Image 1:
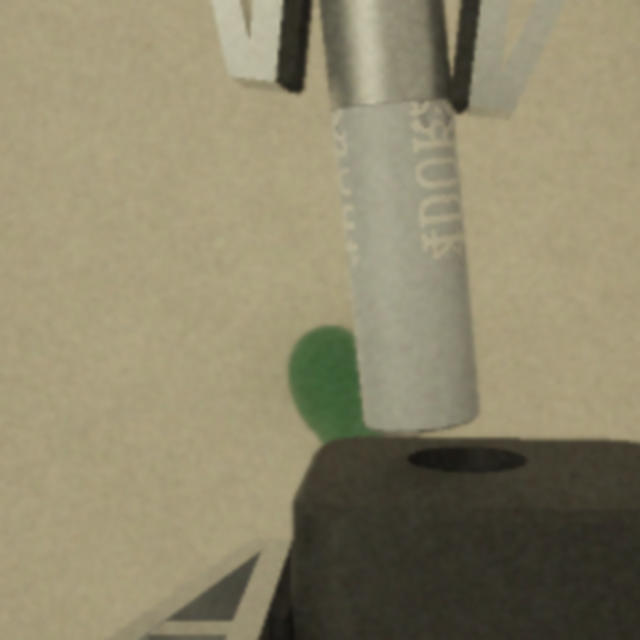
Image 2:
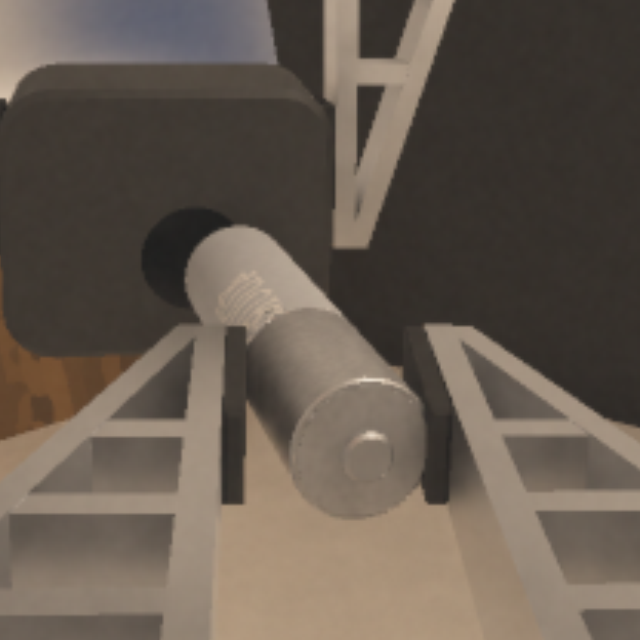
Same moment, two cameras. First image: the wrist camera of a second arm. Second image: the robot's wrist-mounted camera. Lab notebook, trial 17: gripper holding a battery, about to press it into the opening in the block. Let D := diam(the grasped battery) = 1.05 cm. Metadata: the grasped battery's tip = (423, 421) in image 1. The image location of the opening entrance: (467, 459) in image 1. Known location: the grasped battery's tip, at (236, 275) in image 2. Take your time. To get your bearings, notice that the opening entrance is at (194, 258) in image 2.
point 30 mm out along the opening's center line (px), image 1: (474, 114)
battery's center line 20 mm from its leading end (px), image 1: (401, 195)
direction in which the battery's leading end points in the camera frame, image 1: [0.09, 0.98, 0.20]
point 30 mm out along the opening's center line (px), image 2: (217, 367)
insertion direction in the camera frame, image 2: [-0.15, -0.22, 0.96]
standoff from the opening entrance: 3.2 mm
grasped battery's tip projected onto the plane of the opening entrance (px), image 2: (233, 266)
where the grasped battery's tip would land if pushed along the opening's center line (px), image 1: (422, 456)
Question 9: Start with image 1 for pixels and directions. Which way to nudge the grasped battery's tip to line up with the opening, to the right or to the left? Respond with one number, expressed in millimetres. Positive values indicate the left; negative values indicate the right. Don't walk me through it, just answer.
-4.0
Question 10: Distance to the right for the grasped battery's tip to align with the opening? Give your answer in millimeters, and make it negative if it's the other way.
4.0
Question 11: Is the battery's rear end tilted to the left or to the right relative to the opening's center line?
left
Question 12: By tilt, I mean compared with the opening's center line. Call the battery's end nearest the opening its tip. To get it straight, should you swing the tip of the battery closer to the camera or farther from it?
closer
